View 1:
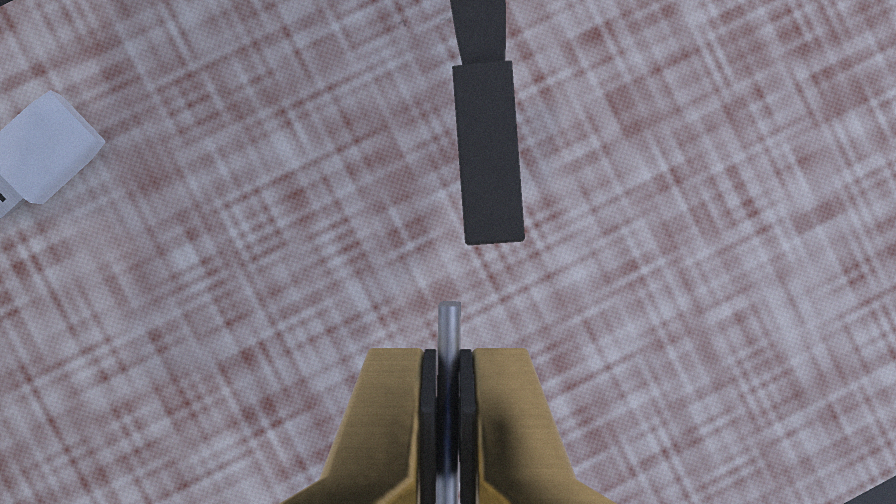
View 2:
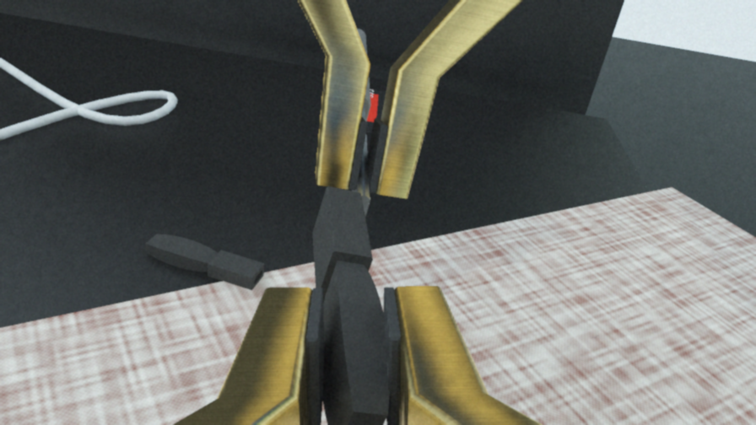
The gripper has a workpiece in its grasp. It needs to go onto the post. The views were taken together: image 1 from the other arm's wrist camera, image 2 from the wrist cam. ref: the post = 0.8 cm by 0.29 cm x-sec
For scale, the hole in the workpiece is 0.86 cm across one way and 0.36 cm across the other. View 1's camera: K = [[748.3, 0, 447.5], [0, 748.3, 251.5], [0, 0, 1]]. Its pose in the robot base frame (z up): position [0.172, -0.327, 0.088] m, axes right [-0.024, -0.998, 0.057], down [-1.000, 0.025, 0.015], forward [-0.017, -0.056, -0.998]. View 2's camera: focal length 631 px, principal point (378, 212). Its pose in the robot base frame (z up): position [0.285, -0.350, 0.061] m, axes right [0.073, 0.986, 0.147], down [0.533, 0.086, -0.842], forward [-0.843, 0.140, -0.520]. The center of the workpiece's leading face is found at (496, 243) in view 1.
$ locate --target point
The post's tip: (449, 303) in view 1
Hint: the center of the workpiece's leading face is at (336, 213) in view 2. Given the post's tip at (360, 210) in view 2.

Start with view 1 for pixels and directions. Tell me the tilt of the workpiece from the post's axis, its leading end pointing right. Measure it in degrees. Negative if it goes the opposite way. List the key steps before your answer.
Leading end at (496, 243)
30 mm back along its center line: (480, 18)
If it were straight, that would be at (500, 16)
The difference has a component of 19.8 px left
At about 7.55 px/mm, that's 19.8 / 7.55 = 2.6 mm
Its back end leans asin(2.6 / 30) = 5° that way, so its leading end points right
Answer: +5
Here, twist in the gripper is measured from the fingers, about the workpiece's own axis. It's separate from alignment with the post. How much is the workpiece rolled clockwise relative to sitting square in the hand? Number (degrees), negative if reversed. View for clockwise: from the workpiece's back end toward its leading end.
+16
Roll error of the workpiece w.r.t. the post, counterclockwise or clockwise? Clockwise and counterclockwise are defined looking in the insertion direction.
Clockwise
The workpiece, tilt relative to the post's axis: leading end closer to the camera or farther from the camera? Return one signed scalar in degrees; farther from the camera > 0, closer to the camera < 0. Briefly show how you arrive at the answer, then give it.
If it were straight, the workpiece would be seen about 89° from end-on
It's seen about 90° from end-on
Its back end leans 90 - 89 = 1° farther from the camera, so its leading end points closer to the camera
Answer: -1
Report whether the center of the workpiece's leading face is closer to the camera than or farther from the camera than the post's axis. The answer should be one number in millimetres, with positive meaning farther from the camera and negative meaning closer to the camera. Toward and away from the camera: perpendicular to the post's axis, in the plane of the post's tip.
-3.1
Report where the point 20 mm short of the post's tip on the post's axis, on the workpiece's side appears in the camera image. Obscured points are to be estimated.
(451, 158)
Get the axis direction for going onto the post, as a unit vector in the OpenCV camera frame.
[-0.01, 1.00, 0.03]
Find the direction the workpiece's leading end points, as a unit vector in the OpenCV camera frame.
[0.07, 1.00, 0.00]
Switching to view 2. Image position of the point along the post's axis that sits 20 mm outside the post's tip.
(362, 261)
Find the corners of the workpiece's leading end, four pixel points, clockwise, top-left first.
(326, 185), (361, 192), (345, 239), (311, 233)
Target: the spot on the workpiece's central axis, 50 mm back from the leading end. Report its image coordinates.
(357, 399)
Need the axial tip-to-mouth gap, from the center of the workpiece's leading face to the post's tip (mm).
8.5 mm
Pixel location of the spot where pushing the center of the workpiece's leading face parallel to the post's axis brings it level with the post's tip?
(337, 193)
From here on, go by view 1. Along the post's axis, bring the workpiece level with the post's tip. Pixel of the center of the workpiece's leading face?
(495, 306)
